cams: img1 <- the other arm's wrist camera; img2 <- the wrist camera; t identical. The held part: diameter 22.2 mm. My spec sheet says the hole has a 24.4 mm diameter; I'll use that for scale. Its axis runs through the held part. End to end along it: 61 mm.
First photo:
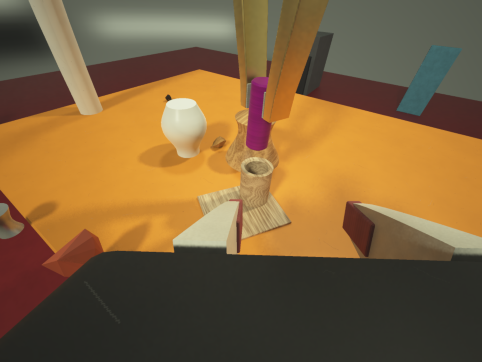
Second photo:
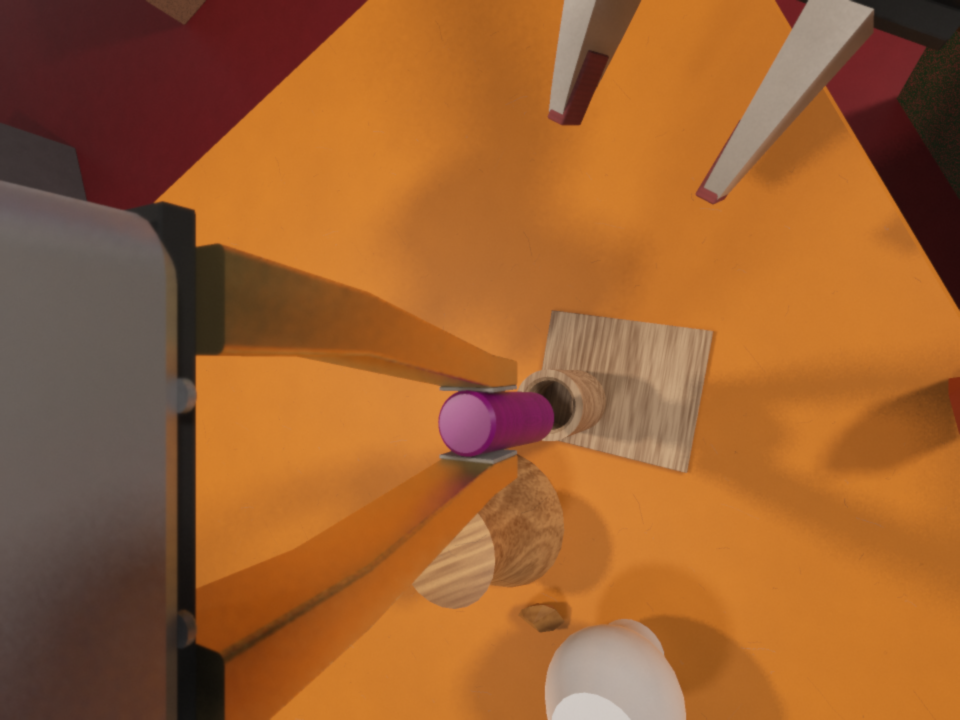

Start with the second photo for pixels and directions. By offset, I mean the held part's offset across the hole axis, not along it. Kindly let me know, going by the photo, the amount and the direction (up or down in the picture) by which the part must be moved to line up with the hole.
Up, 3.9 mm
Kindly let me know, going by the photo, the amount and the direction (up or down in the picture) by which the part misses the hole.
Down, 3.9 mm
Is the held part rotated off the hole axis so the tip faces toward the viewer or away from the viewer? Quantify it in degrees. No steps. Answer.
away, 1°
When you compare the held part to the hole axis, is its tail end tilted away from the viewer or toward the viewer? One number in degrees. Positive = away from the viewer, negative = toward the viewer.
-1
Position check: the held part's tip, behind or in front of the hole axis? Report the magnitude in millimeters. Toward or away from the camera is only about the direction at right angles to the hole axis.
0.0 mm
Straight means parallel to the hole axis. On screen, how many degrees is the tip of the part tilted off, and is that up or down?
2°, down
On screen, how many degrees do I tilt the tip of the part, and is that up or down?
2°, up
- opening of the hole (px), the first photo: (257, 166)
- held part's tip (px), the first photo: (256, 145)
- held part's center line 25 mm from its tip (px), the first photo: (259, 122)
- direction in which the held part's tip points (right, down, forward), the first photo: [-0.06, 0.72, 0.69]
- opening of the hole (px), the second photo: (547, 405)
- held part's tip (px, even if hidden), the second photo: (530, 417)
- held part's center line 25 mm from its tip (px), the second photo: (508, 419)
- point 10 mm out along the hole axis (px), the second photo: (540, 406)
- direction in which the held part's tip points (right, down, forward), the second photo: [0.45, 0.07, 0.89]
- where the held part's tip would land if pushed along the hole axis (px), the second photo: (549, 413)
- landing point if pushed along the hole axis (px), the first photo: (254, 164)
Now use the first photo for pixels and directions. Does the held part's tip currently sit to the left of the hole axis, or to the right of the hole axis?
left
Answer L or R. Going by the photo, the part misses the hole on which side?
L
